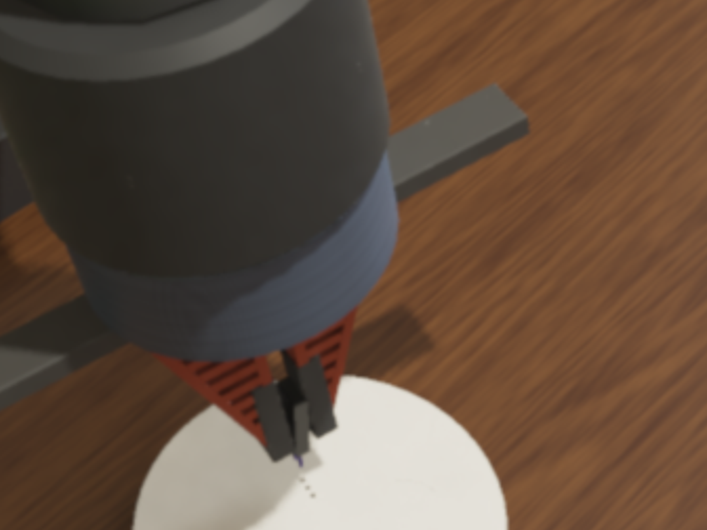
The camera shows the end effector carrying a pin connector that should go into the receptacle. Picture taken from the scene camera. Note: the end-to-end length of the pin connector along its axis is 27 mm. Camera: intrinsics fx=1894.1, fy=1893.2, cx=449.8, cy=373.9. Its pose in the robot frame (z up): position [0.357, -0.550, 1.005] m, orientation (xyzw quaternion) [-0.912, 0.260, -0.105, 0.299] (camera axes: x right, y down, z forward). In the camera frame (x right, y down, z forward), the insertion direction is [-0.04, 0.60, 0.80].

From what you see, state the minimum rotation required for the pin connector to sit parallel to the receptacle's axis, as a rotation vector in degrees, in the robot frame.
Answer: [0, 0, 0]
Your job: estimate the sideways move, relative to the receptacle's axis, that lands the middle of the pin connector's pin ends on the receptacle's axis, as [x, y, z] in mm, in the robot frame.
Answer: [0.3, -5.0, 0.0]
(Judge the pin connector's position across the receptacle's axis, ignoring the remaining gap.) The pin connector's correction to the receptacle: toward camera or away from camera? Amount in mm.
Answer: Toward camera, 4 mm.
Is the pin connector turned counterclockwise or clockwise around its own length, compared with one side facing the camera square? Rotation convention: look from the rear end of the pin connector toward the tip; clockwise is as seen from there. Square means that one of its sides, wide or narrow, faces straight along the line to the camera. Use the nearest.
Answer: counterclockwise
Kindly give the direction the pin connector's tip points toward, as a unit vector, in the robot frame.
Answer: [0.00, 0.00, -1.00]
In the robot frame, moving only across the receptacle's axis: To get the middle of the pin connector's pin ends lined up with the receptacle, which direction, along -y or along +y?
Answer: -y
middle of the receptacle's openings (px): [307, 487]
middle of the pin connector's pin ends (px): [295, 458]
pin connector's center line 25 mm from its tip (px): [292, 396]
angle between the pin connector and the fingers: 9 deg
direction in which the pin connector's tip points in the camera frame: [-0.04, 0.60, 0.80]
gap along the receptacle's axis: 6 mm
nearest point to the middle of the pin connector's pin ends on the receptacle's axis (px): [306, 473]
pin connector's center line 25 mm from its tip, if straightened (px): [292, 396]
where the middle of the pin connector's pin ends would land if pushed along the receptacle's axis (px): [295, 473]
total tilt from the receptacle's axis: 0 deg
